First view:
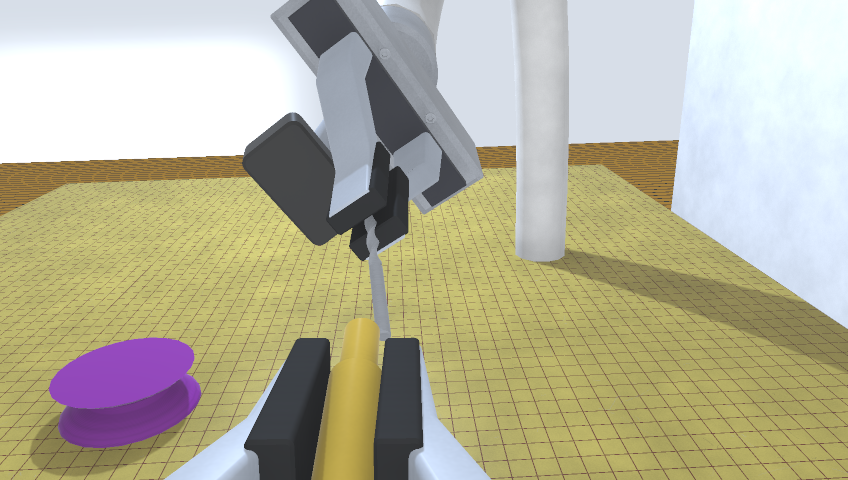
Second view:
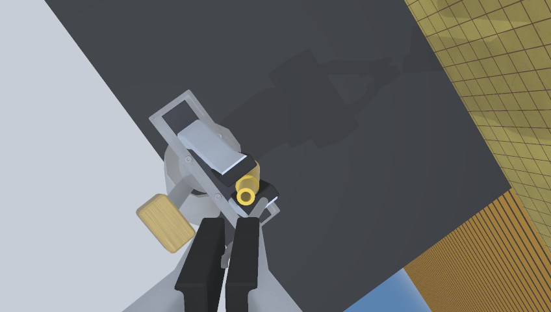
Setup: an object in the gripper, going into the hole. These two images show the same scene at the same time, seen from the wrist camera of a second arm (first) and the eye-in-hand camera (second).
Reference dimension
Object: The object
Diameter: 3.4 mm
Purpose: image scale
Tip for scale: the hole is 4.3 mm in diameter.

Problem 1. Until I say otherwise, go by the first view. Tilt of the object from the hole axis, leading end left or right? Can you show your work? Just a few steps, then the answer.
Leading end at [383, 337]
30 mm back along its center line: [373, 250]
If it were straight, that would be at [388, 266]
The difference has a component of 15.6 px left
At about 3.84 px/mm, that's 15.6 / 3.84 = 4.1 mm
Its back end leans asin(4.1 / 30) = 8° that way, so its leading end points right
=> right

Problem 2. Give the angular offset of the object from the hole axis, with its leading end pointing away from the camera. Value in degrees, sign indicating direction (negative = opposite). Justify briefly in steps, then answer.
Leading end at [383, 337]
30 mm back along its center line: [373, 250]
If it were straight, that would be at [388, 266]
The difference has a component of 16.3 px towards the camera
At about 3.31 px/mm, that's 16.3 / 3.31 = 4.9 mm
Its back end leans asin(4.9 / 30) = 9° that way, so its leading end points away from the camera
=> 9

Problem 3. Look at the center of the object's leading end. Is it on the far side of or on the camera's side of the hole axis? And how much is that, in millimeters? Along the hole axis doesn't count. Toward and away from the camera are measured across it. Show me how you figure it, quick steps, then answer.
The first view: leading end at [383, 337], hole at [362, 332]
The second view: leading end at [264, 201], hole at [245, 196]
Let g be the gap along the axis, d the offset away from the first view's camera, and s the offset to the right in the first view
s ≈ 4.6 mm
In the first view it looks -0.6 mm out along the axis: 0.6 g - 0.8 d + 0.02 s = -0.6
In the second view it looks 7.3 mm across the axis (right is positive): 0.65 d + 0.76 s = 7.3
Solving: g = 6.6 mm, d = 5.9 mm
=> 5.9 mm to the far side
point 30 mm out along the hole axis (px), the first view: [370, 259]
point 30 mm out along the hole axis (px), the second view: [241, 225]
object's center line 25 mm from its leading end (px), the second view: [247, 225]
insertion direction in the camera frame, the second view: [-0.03, -0.21, 0.98]
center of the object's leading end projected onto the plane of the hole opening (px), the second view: [264, 195]
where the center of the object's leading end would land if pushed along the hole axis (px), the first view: [382, 355]

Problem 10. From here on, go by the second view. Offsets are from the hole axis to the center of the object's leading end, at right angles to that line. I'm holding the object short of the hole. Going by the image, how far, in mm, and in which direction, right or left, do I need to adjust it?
7.4 mm, left
